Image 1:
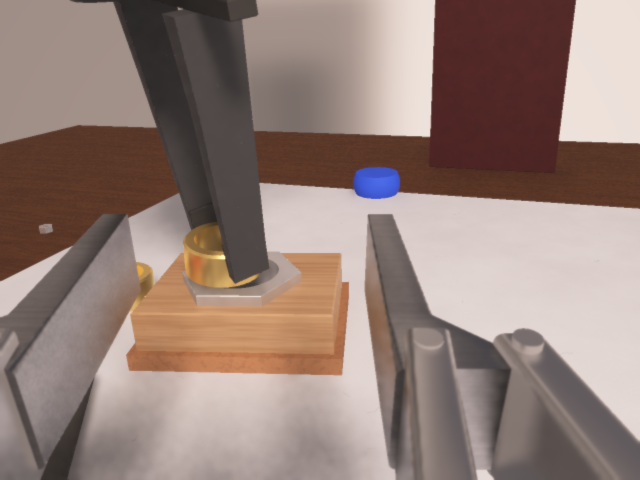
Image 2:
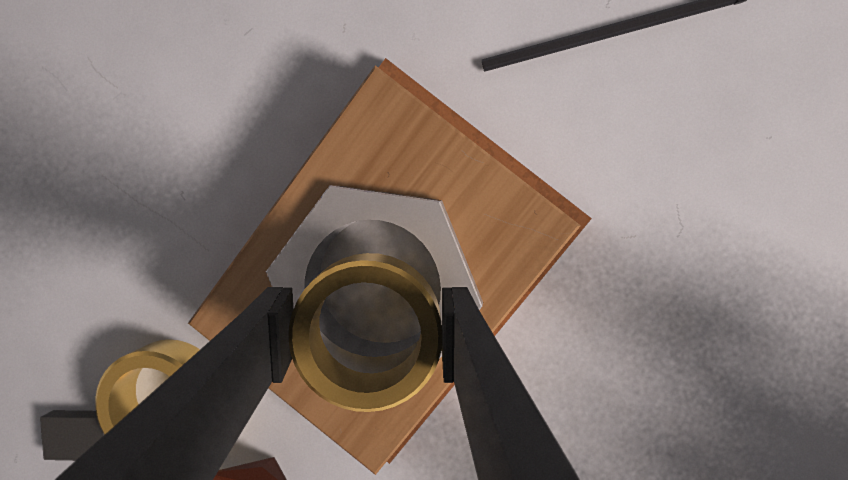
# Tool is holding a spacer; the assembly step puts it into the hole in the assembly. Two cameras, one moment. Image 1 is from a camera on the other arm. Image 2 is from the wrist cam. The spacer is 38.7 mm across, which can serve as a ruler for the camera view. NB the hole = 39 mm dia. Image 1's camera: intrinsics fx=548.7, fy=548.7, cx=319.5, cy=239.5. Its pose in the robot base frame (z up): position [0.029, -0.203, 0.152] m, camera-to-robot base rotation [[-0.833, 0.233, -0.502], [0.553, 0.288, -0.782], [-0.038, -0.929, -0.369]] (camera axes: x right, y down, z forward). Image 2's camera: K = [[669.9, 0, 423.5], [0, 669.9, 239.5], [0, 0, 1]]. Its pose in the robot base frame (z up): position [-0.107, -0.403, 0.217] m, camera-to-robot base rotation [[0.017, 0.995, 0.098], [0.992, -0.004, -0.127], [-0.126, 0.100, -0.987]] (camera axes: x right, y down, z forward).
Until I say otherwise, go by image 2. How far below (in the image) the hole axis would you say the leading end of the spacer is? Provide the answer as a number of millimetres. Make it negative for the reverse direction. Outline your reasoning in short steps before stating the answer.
Leading end at (370, 323), hole at (371, 288)
Gap along the axis ≈ 5.3 mm
Pushed straight in, it lands at (374, 319)
Its miss has a component of 30.2 px down in the image
Scale that way ≈ 3.51 px/mm
Offset = 30.2 / 3.51 = 8.6 mm
Answer: 8.6

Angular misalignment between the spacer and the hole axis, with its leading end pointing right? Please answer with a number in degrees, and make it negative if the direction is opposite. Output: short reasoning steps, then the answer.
Leading end at (370, 323)
10 mm back along its center line: (367, 332)
If it were straight, that would be at (362, 332)
The difference has a component of 4.8 px right
At about 3.79 px/mm, that's 4.8 / 3.79 = 1.3 mm
Its rear end leans asin(1.3 / 10) = 7° that way, so its leading end points left
Answer: -7

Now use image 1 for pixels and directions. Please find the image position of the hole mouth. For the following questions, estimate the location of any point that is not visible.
(241, 271)

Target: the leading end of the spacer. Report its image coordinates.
(225, 266)

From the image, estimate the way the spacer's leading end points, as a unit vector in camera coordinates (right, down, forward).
[-0.03, 0.89, 0.46]

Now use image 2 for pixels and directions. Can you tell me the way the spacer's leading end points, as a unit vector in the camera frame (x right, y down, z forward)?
[0.00, -0.10, 1.00]

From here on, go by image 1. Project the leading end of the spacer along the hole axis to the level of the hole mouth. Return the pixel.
(226, 276)

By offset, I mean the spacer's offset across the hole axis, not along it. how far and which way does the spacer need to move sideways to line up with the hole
7.7 mm right
